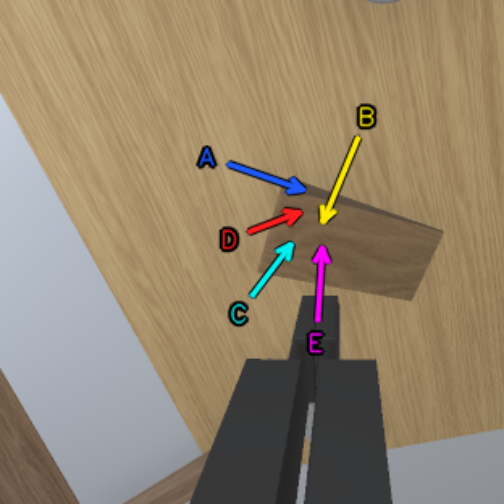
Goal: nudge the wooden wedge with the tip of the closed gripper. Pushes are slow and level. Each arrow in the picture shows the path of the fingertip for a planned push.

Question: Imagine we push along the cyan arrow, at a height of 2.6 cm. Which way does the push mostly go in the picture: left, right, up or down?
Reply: up

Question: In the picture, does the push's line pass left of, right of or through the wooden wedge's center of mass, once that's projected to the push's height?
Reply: Left of it

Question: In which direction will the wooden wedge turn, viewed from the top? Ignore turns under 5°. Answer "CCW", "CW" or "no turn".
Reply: CW
